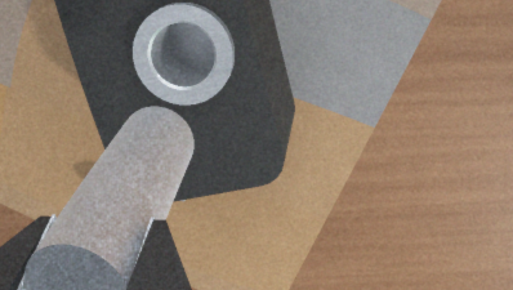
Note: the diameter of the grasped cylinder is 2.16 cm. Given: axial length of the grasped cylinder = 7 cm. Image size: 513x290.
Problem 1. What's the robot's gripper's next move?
Tilt the grasped cylinder's back end 3° left, pivoting on its tip. Shift the grasped cylinder 15.7 mm up in the image. Then push it straight in.
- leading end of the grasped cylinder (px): (157, 141)
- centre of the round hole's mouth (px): (181, 55)
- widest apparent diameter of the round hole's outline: 66 px
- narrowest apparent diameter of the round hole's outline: 62 px
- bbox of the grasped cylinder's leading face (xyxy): [122, 106, 193, 175]
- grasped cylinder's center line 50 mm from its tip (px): (105, 236)
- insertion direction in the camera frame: [0.00, -0.42, 0.91]
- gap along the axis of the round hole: 34.8 mm
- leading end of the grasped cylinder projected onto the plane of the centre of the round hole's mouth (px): (186, 100)
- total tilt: 3°
